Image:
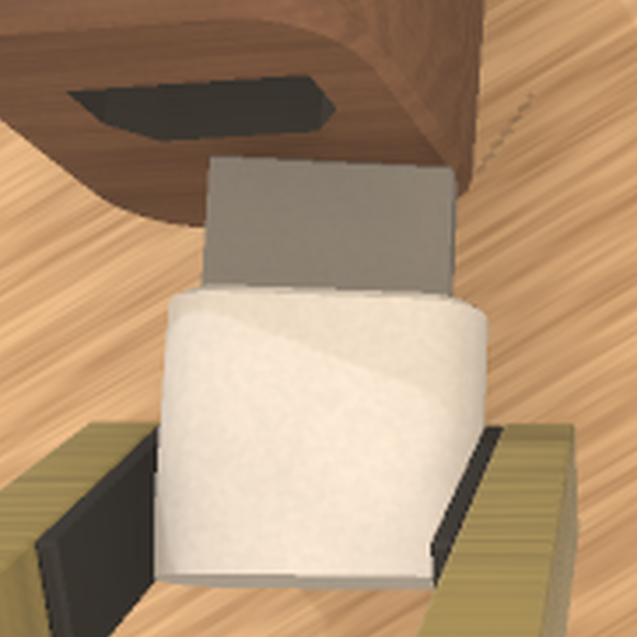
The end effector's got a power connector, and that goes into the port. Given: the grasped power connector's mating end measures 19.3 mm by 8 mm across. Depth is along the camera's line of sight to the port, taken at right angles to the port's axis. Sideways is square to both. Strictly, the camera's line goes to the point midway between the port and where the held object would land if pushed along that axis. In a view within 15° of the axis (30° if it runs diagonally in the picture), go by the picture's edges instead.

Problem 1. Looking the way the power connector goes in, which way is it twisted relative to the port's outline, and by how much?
Clockwise, 16.2°
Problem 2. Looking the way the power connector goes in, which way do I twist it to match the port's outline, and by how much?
Counterclockwise, 16.2°
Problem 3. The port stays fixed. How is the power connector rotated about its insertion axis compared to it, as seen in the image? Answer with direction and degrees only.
clockwise 16.2 degrees
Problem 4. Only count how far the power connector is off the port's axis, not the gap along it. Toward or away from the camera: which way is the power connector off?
Away from the camera
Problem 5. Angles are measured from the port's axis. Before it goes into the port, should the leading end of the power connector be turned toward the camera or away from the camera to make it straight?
away
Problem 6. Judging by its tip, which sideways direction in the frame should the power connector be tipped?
Right
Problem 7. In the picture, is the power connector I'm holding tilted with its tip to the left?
Yes
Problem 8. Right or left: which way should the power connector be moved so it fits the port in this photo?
left
